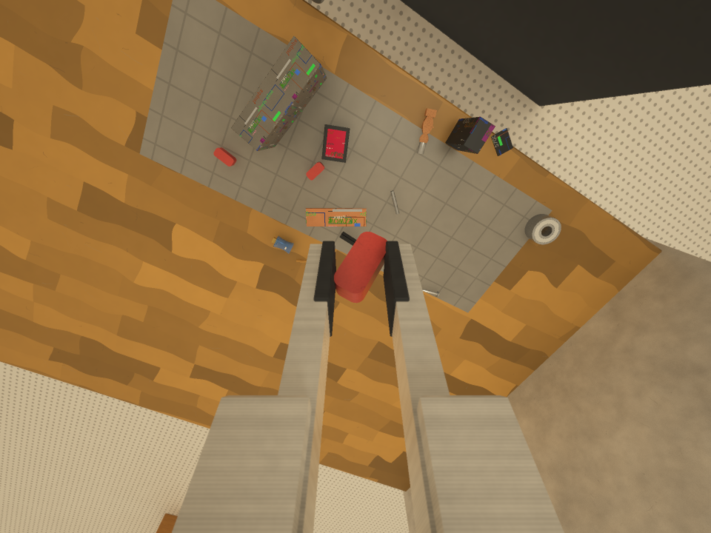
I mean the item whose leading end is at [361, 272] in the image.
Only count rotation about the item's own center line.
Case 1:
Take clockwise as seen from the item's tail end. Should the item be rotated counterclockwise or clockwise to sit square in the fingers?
Counterclockwise

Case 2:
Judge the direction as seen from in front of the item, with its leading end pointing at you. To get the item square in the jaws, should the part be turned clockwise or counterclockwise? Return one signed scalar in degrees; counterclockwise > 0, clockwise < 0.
-29
